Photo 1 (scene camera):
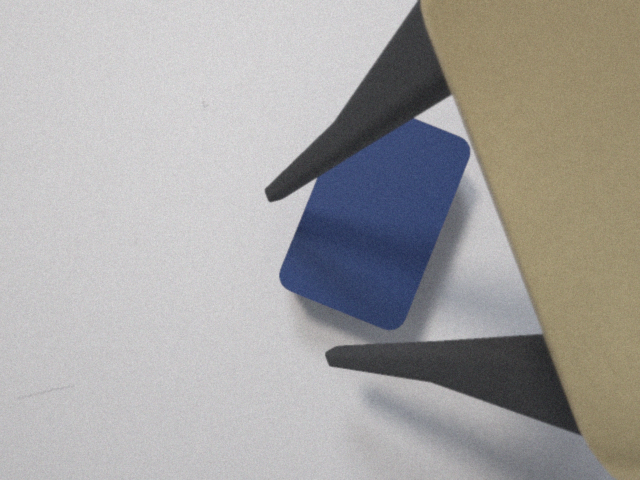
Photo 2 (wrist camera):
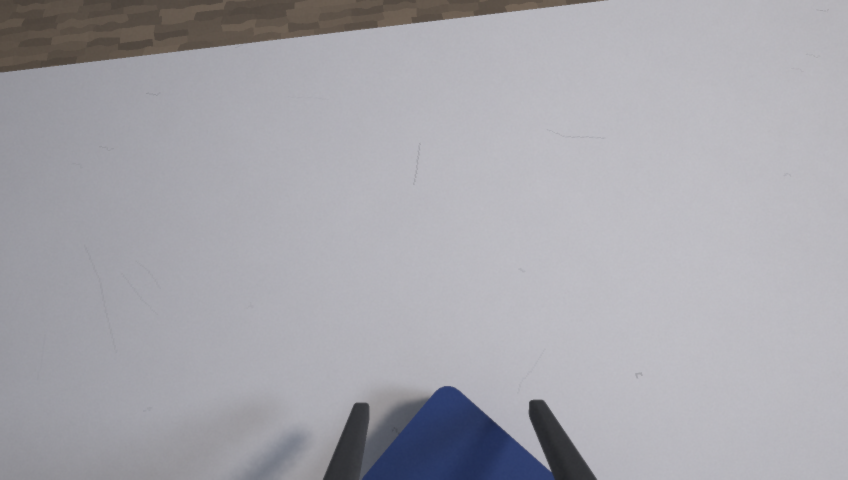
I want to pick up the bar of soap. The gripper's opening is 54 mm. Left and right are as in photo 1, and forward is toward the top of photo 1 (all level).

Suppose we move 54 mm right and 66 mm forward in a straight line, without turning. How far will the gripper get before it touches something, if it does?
All the way
